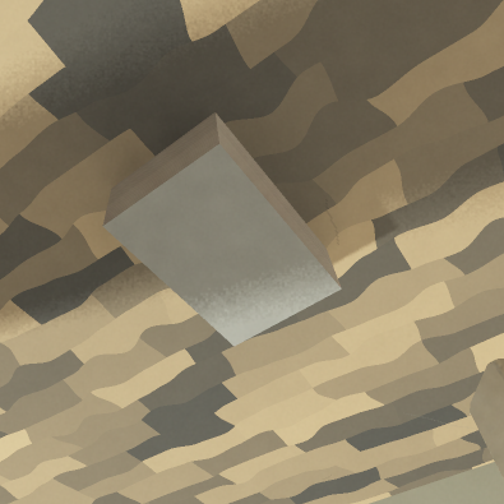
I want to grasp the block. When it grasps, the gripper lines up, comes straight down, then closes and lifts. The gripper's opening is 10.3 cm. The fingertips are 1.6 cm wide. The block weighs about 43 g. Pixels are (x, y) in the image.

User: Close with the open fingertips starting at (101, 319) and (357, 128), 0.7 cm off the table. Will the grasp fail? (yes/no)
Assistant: no
